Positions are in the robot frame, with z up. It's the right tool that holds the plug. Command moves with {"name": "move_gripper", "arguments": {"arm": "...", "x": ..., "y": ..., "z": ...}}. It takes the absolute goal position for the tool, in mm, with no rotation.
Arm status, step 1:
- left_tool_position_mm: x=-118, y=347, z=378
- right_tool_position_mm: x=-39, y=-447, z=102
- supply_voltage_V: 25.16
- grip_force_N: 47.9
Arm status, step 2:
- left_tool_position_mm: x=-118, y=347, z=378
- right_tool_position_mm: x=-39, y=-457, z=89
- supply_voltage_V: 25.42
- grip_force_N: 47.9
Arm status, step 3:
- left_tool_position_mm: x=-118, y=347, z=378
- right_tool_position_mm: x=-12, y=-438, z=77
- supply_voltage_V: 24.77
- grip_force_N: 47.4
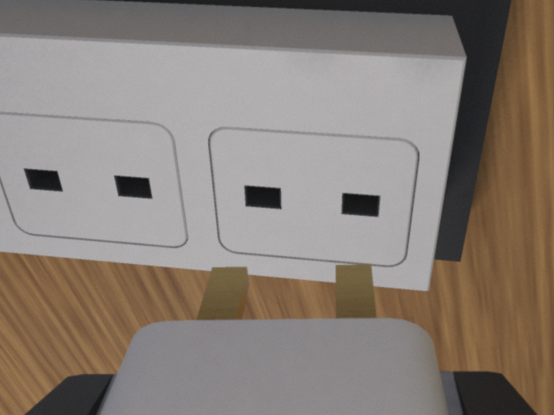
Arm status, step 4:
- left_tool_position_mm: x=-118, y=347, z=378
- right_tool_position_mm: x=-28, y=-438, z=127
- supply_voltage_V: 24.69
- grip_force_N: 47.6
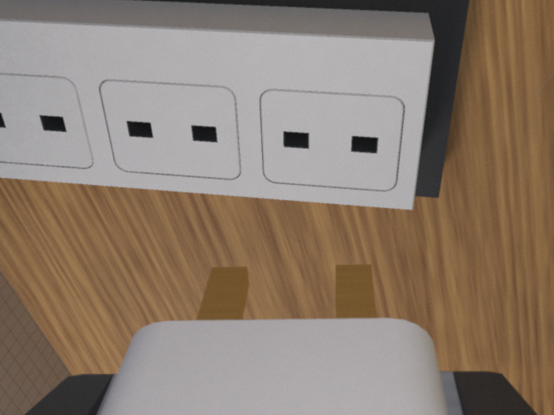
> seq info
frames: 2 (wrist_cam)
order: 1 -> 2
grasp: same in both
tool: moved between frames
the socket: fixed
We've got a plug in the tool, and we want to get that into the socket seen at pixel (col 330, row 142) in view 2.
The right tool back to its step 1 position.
{"name": "move_gripper", "arguments": {"arm": "right", "x": -39, "y": -447, "z": 102}}
